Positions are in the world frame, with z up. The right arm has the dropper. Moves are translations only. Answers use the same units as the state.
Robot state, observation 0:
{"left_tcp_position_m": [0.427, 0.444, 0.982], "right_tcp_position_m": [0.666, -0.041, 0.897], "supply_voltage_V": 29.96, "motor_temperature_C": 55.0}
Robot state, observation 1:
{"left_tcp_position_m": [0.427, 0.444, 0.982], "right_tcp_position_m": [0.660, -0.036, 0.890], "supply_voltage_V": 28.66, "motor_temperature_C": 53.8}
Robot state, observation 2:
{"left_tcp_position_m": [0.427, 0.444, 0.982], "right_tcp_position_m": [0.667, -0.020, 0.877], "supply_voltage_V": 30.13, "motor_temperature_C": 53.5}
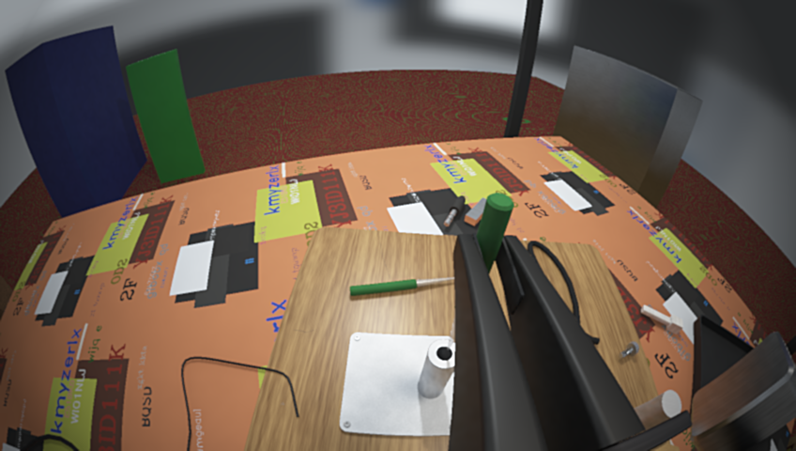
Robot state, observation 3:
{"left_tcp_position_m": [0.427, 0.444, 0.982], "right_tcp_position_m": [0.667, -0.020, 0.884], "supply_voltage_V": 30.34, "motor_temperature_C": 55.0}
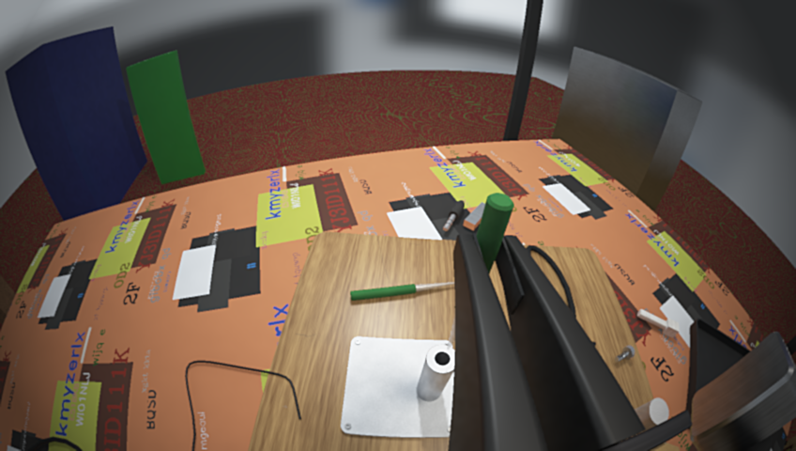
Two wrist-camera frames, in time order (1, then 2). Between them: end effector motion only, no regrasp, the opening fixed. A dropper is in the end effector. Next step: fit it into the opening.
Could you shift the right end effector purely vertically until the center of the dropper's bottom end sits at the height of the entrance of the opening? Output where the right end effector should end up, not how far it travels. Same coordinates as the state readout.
[0.667, -0.020, 0.870]
